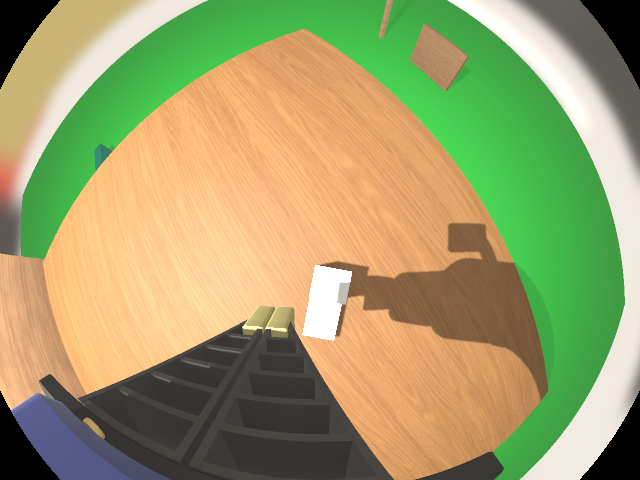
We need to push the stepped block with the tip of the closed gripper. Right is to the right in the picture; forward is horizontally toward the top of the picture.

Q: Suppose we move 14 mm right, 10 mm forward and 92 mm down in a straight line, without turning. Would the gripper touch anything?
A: Yes
